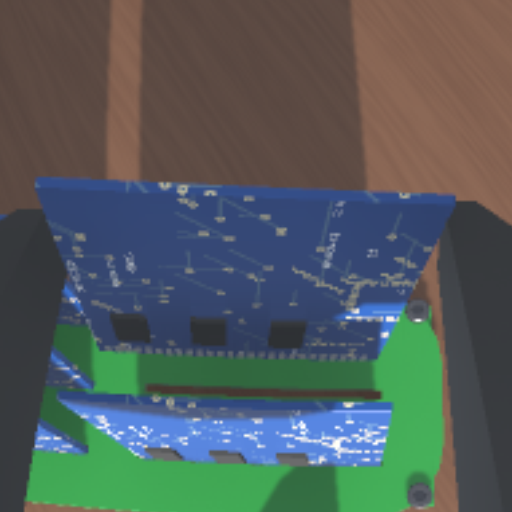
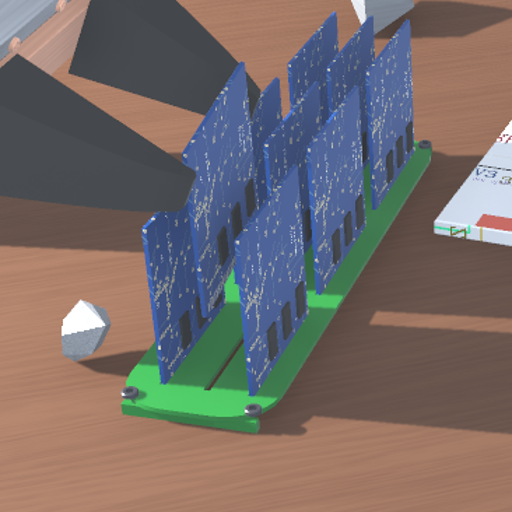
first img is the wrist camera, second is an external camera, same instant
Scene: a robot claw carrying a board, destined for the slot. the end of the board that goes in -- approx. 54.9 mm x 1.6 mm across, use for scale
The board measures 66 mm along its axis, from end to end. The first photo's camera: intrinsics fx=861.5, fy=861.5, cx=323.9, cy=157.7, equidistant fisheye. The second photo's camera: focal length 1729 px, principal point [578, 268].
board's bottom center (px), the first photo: [238, 354]
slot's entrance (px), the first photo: [261, 392]
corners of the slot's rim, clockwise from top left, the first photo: [144, 382], [382, 388], [382, 398], [144, 392]
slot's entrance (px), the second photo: [237, 346]
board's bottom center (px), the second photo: [231, 267]
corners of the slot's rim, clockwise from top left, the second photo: [262, 306], [268, 306], [209, 390], [203, 389]
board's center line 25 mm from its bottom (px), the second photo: [225, 209]
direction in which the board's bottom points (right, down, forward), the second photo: [-0.04, 0.78, 0.62]
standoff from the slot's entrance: 31.7 mm
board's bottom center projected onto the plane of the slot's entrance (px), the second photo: [239, 344]
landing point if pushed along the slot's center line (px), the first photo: [255, 390]

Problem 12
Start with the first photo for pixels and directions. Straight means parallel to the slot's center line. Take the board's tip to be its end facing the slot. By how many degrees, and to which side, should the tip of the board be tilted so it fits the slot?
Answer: 8° to the right

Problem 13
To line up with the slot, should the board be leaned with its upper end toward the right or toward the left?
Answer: Its upper end should be leaned toward the left.

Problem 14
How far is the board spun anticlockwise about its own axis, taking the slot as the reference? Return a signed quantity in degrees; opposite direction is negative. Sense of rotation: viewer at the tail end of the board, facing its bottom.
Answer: 2

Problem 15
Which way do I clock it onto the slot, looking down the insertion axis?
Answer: Clockwise

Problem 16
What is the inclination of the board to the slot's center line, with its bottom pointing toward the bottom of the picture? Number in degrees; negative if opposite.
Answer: 3

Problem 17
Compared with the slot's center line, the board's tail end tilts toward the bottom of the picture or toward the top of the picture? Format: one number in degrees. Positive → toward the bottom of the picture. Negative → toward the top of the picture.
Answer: -3
